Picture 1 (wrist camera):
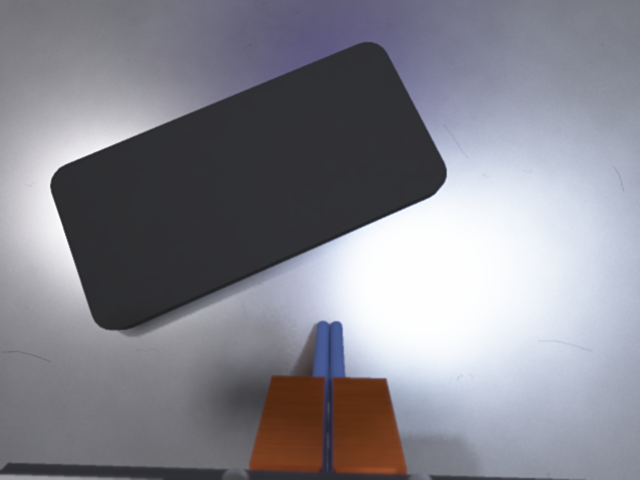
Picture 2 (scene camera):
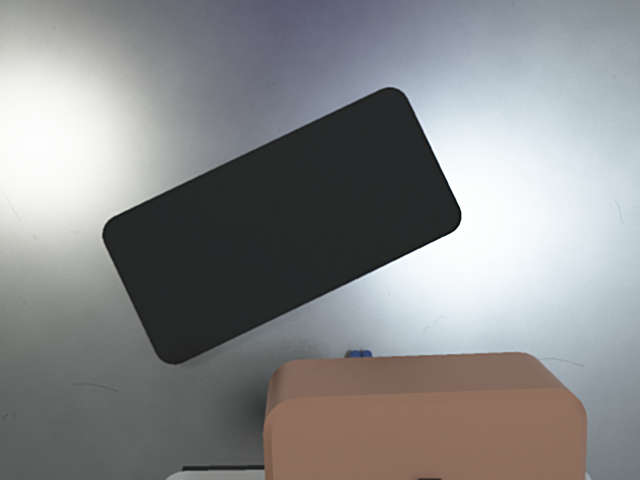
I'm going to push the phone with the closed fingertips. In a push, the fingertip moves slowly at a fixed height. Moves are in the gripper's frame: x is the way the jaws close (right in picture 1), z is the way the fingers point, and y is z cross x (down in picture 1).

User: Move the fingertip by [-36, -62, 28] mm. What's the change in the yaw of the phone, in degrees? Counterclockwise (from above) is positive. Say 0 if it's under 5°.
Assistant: 0

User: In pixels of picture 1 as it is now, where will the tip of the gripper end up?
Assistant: [243, 167]

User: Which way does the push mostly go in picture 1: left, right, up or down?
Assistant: up

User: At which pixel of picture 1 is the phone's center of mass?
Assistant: [249, 181]

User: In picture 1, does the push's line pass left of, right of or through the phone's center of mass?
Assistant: Through it

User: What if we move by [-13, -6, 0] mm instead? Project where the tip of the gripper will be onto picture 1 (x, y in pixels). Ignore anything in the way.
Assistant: [295, 324]

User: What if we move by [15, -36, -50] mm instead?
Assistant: [394, 300]
